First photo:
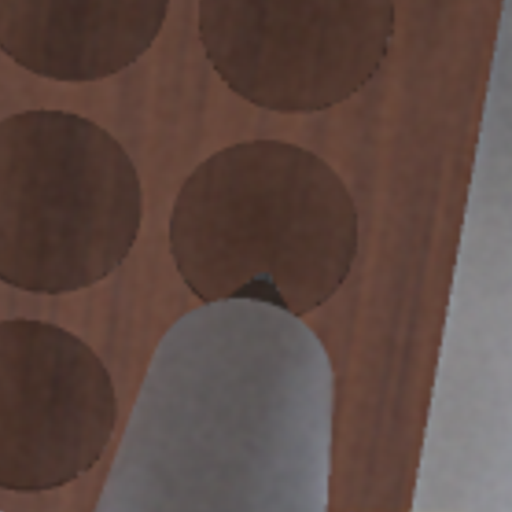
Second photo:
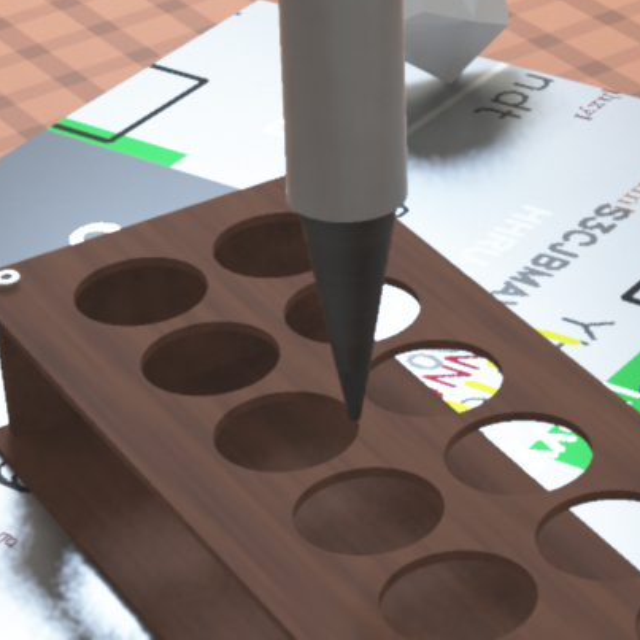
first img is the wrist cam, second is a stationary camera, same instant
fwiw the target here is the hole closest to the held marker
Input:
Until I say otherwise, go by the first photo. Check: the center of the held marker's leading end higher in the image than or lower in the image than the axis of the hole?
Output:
lower

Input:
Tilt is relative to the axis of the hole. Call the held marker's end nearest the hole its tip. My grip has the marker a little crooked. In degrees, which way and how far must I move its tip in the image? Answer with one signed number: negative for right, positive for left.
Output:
3.5°

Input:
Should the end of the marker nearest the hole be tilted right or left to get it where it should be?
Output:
left

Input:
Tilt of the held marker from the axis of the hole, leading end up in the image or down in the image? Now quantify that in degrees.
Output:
up, 0.6°
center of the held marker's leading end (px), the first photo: x=263, y=279
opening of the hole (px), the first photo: x=263, y=233
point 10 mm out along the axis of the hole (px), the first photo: x=264, y=255
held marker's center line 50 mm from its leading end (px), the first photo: x=226, y=455
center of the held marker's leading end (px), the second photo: x=354, y=418
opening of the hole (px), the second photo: x=368, y=510
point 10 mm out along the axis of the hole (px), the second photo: x=363, y=450
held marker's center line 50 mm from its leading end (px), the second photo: x=343, y=85
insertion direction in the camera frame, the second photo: [0.06, 0.89, 0.45]
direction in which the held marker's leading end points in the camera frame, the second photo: [0.02, 0.91, 0.40]
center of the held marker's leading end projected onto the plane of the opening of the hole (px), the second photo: x=362, y=505
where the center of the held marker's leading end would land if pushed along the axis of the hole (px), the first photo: x=263, y=245

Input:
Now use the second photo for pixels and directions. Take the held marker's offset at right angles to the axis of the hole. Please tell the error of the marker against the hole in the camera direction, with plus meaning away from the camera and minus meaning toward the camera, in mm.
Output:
+1.2 mm

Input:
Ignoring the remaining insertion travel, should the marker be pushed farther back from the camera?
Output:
No.
